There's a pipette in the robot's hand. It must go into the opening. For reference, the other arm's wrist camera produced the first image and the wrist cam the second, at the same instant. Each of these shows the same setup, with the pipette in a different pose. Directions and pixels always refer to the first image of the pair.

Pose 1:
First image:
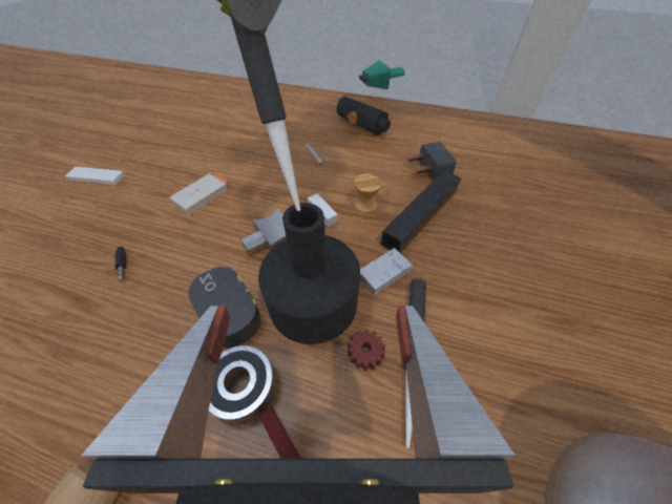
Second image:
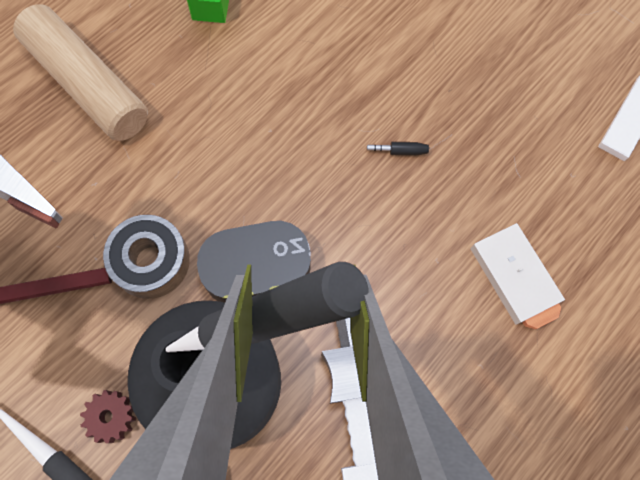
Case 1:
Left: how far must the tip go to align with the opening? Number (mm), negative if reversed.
-2.0
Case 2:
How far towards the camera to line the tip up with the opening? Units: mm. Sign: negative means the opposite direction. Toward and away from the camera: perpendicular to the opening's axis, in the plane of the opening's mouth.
-3.9
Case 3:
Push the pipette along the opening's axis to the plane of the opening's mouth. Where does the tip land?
(300, 222)
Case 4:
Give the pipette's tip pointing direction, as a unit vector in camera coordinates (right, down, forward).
[0.21, 0.90, 0.37]

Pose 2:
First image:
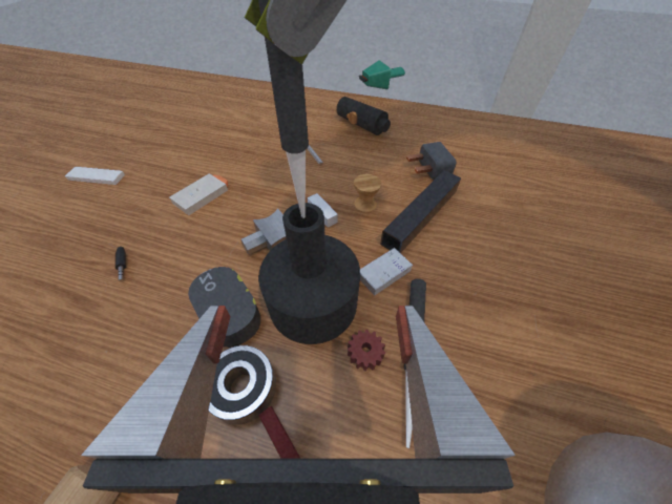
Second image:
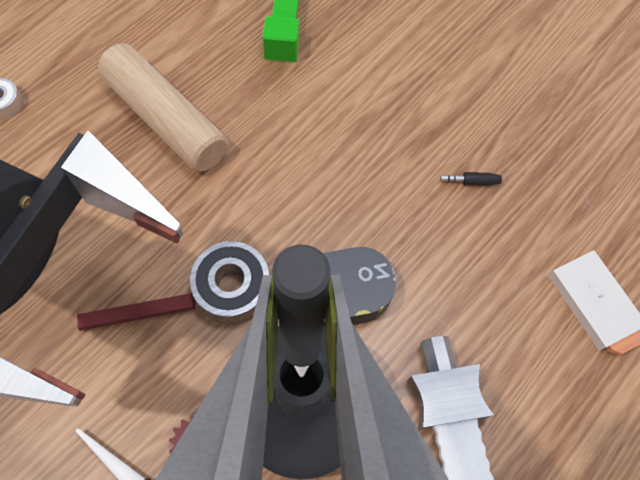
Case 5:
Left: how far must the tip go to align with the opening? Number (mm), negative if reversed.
0.0
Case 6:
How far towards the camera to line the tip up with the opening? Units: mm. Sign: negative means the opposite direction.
0.0
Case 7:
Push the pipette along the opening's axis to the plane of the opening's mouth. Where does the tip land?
(303, 216)
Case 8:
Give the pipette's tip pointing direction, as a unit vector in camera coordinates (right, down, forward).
[0.00, 0.64, 0.77]

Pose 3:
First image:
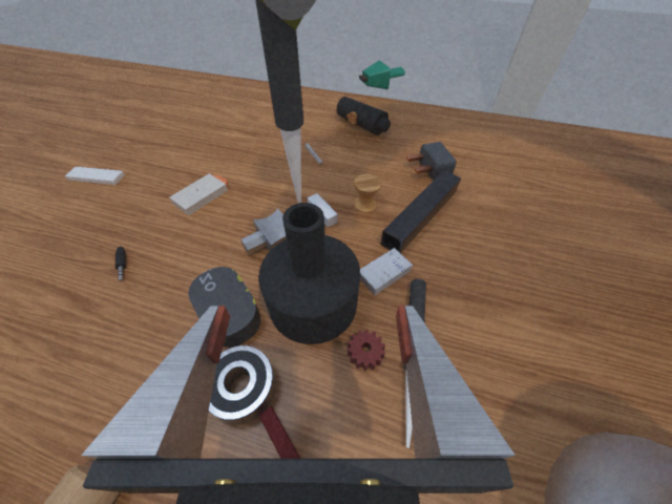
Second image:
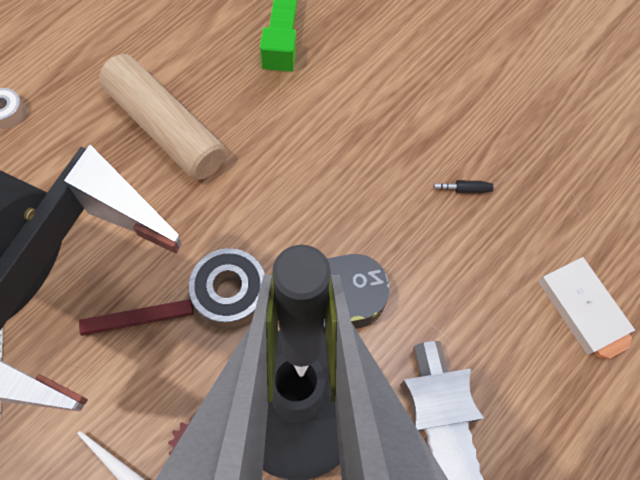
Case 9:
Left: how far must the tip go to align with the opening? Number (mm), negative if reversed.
-1.1
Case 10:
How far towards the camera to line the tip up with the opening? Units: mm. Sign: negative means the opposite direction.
1.9
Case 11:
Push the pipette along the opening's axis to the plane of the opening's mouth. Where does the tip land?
(301, 214)
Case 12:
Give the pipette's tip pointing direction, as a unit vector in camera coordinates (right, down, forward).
[0.00, 0.64, 0.77]
